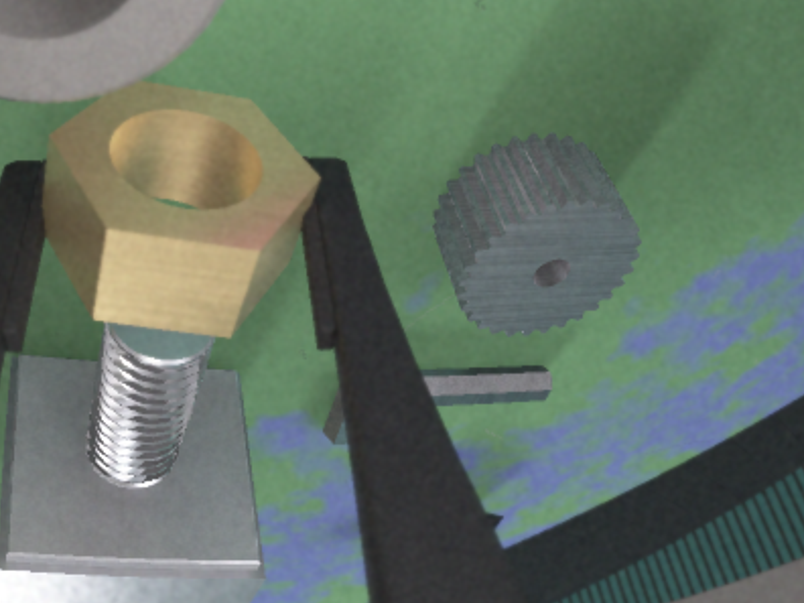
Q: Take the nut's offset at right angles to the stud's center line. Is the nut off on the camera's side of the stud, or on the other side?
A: the camera's side
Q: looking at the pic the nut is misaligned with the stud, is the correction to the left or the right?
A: to the right
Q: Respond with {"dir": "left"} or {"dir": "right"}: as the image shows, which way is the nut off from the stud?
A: {"dir": "left"}
